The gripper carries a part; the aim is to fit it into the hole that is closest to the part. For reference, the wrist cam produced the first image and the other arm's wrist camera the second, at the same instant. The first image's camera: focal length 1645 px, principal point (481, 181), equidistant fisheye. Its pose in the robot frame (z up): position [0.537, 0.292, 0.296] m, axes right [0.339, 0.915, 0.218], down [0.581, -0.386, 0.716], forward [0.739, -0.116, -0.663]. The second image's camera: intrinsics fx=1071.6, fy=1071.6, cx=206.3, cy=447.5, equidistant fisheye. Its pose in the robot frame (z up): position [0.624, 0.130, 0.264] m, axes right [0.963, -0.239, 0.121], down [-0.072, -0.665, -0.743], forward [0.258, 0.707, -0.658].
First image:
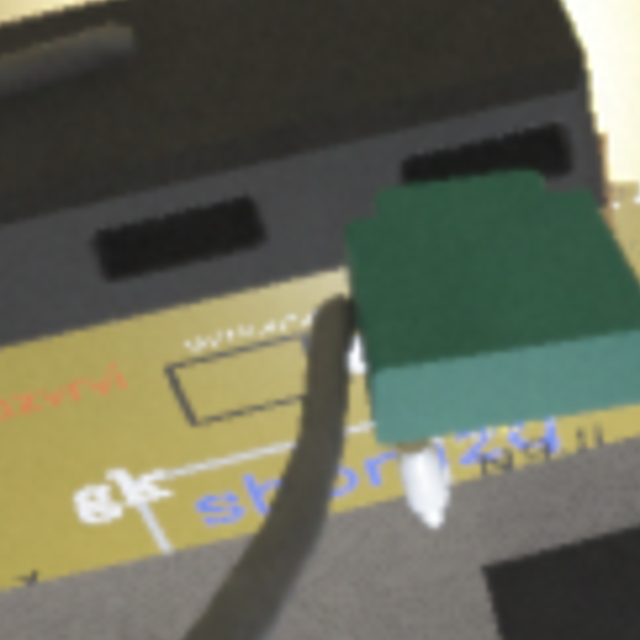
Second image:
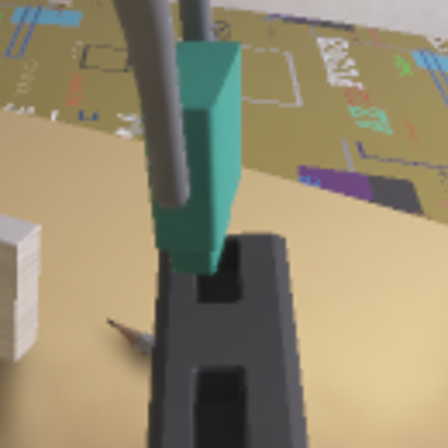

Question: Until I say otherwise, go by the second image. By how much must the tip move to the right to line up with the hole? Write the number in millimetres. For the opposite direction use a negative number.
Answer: +2.1
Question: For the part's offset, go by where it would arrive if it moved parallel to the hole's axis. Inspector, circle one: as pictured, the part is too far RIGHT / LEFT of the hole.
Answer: Left
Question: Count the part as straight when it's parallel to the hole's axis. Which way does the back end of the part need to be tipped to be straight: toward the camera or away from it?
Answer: The back end needs to be tipped toward the camera.
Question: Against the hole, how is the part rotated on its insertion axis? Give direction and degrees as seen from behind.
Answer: Clockwise 9°
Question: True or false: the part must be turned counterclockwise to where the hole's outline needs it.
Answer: True
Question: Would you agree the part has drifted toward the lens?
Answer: Yes
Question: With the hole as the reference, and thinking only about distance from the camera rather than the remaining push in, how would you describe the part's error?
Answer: Closer to the camera than the target
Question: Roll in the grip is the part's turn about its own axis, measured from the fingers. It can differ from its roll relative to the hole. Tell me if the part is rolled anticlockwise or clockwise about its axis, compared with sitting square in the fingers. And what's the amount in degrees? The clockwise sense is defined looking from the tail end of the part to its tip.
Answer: 2° clockwise
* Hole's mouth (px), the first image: (487, 166)
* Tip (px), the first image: (456, 202)
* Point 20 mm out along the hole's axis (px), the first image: (524, 283)
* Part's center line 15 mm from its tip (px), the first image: (488, 292)
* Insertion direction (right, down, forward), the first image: [-0.19, -0.61, 0.77]
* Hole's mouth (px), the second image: (217, 268)
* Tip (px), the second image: (202, 245)
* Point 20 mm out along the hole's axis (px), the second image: (212, 159)
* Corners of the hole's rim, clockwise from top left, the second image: (196, 239), (237, 238), (240, 300), (195, 301)
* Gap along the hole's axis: 7.3 mm
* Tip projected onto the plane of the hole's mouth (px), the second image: (204, 284)
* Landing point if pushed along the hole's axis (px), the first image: (444, 161)
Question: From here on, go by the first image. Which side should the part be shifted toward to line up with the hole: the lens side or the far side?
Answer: the far side
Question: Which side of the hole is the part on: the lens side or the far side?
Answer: the lens side
